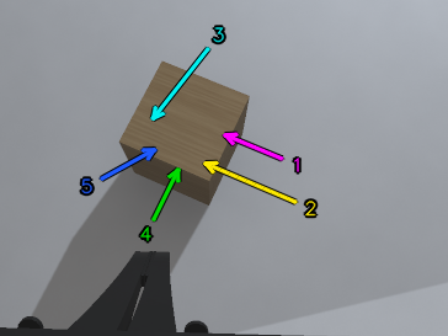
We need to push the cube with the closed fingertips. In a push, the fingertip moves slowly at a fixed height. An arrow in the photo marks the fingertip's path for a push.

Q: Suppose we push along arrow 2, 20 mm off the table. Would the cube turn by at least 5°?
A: Yes.
